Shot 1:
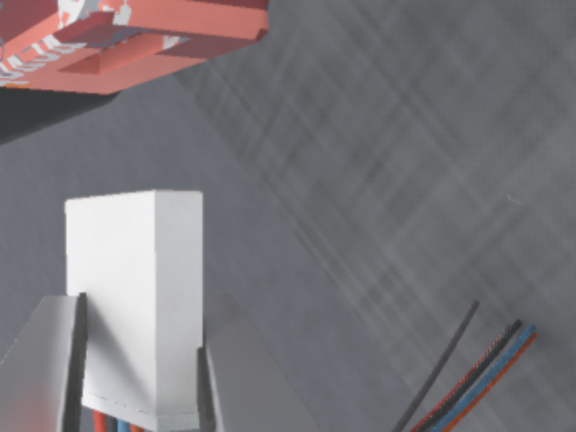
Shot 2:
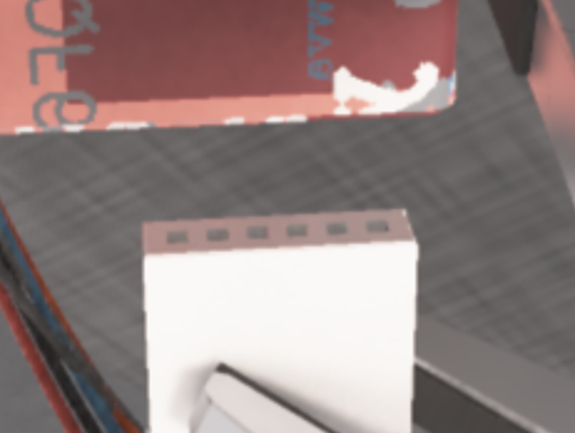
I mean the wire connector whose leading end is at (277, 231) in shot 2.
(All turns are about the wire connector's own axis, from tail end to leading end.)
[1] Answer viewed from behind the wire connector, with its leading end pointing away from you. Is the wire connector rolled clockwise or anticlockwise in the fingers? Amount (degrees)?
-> 26° clockwise

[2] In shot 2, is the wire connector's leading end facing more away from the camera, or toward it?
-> Toward
